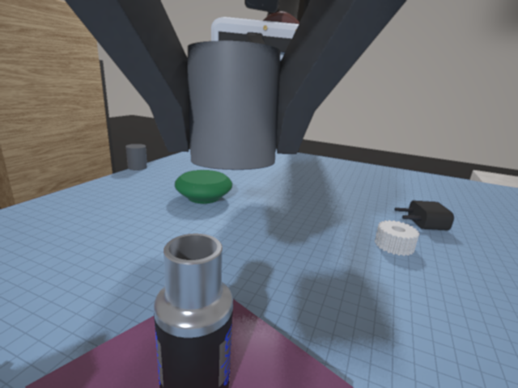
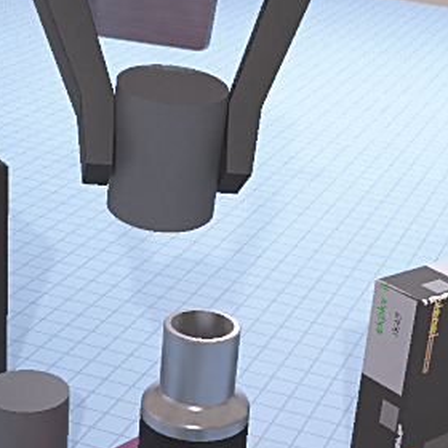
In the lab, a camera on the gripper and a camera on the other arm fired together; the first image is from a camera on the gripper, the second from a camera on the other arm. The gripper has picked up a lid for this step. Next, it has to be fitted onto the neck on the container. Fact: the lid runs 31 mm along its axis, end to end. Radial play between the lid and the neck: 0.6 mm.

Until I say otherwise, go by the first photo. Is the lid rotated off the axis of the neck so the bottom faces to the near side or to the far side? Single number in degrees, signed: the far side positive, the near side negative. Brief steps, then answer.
If it were straight, the lid would be seen about 74° from end-on
It's seen about 80° from end-on
Its top leans 80 - 74 = 6° to the far side, so its bottom points to the near side
So: -6
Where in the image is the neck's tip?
x=193, y=246
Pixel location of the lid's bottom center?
x=233, y=161
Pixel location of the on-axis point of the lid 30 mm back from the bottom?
x=234, y=55
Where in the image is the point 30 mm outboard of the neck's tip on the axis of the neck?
x=192, y=161
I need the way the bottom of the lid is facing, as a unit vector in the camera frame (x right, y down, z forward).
[-0.03, 0.96, 0.28]
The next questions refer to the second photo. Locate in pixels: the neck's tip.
x=202, y=324
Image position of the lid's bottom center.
x=160, y=208
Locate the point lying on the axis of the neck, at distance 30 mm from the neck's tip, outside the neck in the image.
x=212, y=213
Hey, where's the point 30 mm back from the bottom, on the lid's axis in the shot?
x=172, y=89
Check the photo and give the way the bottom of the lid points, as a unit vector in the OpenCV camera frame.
[-0.14, 0.86, 0.50]
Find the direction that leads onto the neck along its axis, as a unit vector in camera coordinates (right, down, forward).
[-0.10, 0.90, 0.42]
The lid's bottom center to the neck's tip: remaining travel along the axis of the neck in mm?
30.6 mm
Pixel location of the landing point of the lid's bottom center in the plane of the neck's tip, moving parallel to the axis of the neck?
x=152, y=322
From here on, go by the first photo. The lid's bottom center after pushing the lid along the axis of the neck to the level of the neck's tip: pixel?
x=230, y=247
